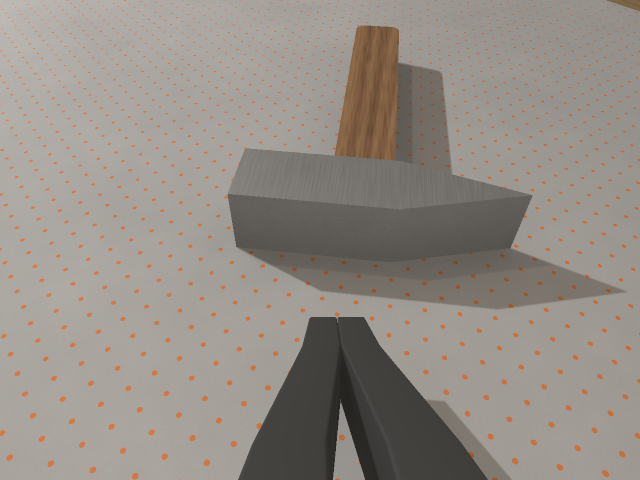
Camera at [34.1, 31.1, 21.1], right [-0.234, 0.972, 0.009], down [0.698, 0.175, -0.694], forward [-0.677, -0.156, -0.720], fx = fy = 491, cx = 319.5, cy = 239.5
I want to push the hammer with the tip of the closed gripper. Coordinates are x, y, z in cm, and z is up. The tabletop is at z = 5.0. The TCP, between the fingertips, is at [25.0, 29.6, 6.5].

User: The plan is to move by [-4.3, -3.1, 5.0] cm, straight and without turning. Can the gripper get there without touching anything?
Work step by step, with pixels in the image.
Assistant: Path of the gripper's tip: [336, 343] to [279, 137]
Height above the table: 1.5 cm to 6.6 cm
Nothing is in the way.
Answer: Yes.

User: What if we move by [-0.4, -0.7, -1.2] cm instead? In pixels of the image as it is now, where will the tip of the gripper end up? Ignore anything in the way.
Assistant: [319, 348]

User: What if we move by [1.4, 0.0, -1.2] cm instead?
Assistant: [326, 397]

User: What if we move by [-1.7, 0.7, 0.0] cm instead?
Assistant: [365, 307]
